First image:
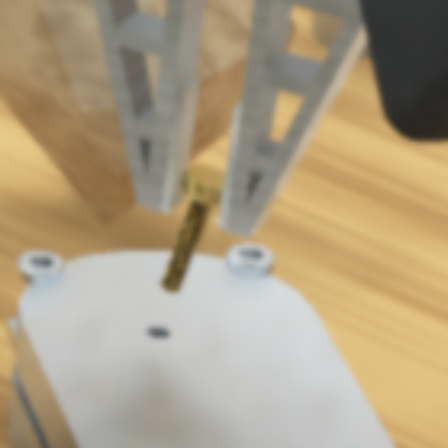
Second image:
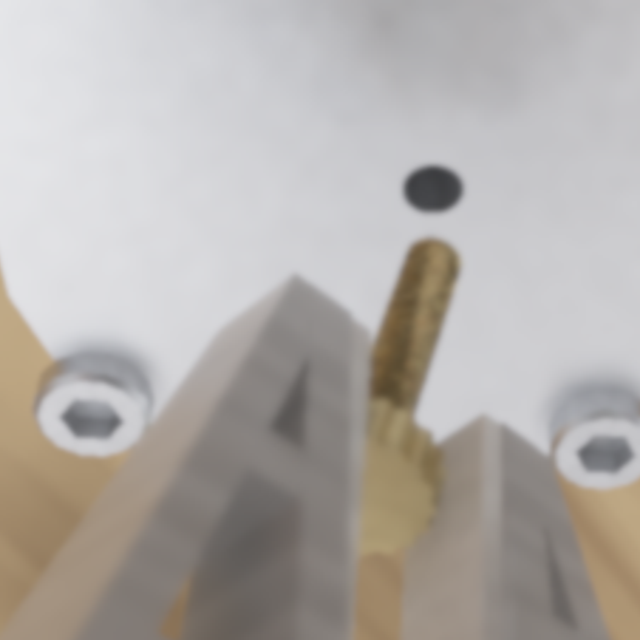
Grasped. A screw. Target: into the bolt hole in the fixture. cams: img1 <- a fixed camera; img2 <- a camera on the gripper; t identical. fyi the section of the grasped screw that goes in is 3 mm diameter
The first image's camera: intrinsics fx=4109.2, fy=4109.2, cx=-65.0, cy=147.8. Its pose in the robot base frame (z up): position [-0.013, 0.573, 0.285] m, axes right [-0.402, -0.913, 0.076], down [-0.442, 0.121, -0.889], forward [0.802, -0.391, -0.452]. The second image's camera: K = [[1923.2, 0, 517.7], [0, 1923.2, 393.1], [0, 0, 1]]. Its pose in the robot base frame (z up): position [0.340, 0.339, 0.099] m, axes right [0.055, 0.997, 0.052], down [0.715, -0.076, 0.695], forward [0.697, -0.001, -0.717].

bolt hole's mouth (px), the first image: (158, 332)
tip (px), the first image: (169, 288)
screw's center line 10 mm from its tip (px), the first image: (193, 223)
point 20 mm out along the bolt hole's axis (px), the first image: (173, 200)
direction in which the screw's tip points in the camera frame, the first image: [-0.30, 0.86, 0.41]
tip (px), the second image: (434, 259)
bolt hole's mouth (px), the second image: (433, 189)
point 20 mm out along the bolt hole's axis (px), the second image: (442, 462)
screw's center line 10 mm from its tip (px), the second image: (389, 389)
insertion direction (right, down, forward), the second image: [-0.05, -0.69, 0.72]
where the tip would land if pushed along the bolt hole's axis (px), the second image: (431, 165)
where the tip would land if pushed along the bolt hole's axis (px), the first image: (163, 338)

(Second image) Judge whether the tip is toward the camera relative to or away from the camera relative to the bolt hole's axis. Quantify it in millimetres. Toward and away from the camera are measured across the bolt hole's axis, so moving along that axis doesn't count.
1.6 mm toward

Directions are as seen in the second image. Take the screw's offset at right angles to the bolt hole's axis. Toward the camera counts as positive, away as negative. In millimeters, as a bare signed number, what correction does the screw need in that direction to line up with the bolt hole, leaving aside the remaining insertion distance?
-1.6

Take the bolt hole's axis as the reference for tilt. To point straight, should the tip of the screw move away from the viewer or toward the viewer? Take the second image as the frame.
toward
